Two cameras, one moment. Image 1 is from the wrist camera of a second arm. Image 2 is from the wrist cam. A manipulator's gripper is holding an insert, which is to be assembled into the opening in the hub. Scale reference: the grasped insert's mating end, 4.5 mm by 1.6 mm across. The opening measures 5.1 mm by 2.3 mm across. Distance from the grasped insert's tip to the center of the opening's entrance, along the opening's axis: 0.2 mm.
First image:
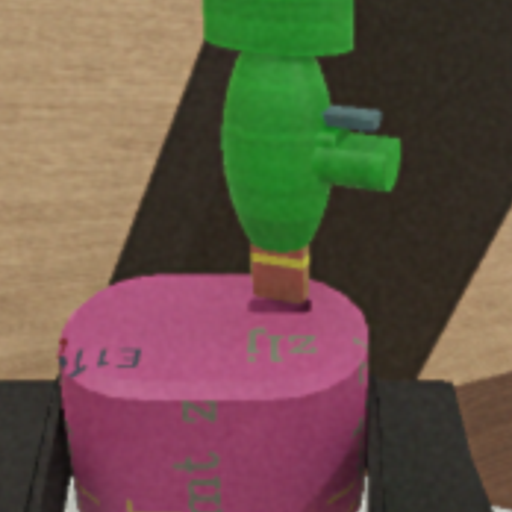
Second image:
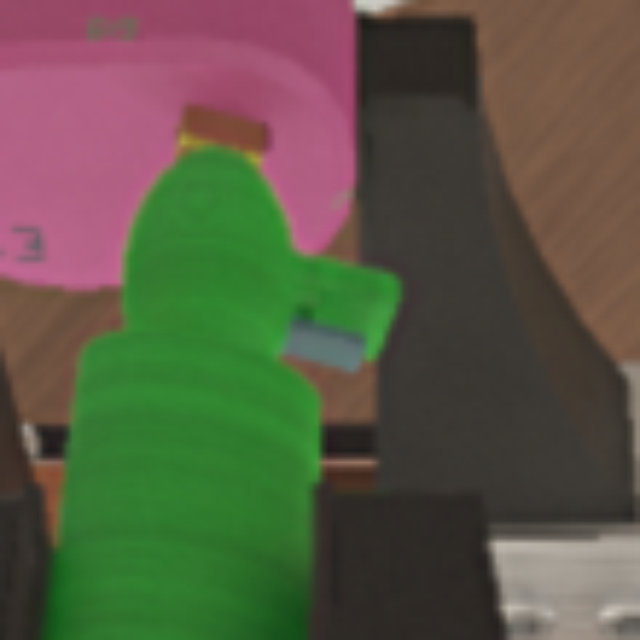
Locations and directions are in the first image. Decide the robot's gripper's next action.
Swing the insert's tail end 3.5 deg toward the camera, pivoting on its tip. Twist it 19.5 deg counterclockwise, as seen from its tail end. Move the insert 1.2 mm toward the camera. Then guide it straight in.
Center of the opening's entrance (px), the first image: (280, 305)
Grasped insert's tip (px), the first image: (280, 295)
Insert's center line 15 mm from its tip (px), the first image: (278, 123)
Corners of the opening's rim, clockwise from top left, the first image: (249, 298), (311, 298), (311, 313), (248, 313)
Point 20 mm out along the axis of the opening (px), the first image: (275, 75)
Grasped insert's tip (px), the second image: (221, 123)
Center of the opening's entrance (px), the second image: (223, 137)
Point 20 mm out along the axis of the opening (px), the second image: (205, 396)
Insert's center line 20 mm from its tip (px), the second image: (203, 363)
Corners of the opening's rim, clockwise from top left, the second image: (174, 122), (269, 121), (271, 153), (177, 154)
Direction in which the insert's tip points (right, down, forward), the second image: [0.00, -0.62, 0.78]
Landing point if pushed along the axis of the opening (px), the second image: (222, 120)
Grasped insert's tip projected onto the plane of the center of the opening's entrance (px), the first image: (280, 298)
